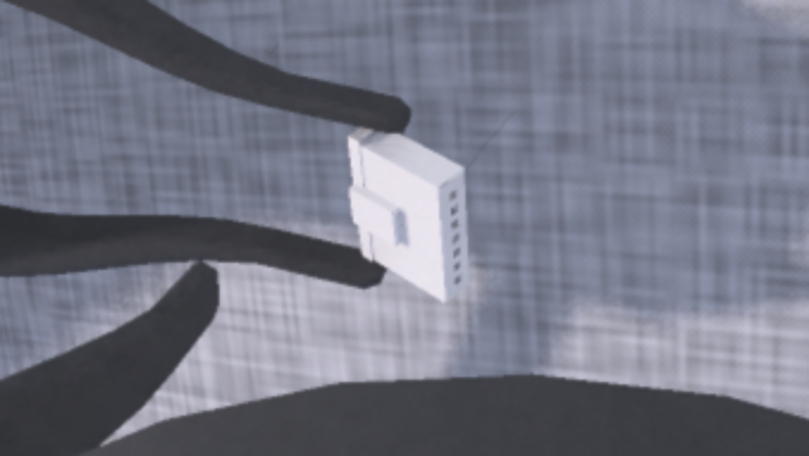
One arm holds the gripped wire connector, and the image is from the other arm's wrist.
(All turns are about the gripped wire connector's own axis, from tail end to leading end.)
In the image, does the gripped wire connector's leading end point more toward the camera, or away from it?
Toward
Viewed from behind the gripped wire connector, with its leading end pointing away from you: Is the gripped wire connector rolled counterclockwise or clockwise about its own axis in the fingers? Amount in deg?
16° clockwise
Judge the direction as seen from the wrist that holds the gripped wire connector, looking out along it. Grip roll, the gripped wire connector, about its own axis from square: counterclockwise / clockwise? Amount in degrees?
16° clockwise
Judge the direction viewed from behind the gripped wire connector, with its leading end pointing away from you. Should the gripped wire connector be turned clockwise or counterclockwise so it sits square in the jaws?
Counterclockwise
